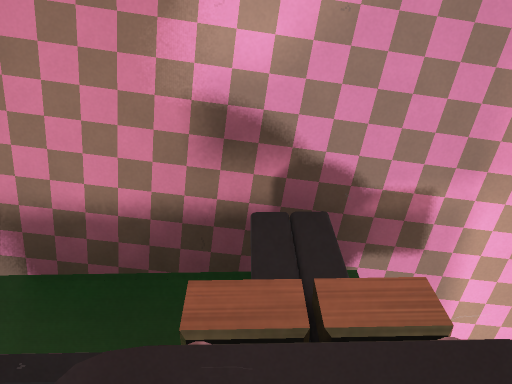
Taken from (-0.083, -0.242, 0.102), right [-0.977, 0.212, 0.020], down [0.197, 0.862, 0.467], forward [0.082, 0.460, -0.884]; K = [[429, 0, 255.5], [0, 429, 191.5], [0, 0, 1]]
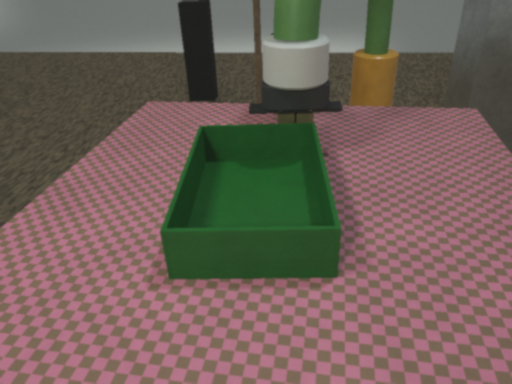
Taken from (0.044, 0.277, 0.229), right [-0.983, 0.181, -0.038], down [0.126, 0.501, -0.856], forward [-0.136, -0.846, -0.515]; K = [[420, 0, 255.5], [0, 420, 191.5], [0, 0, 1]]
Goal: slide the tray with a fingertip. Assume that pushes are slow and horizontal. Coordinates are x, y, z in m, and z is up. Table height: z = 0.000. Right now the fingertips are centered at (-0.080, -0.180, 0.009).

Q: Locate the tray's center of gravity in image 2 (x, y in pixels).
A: (255, 194)
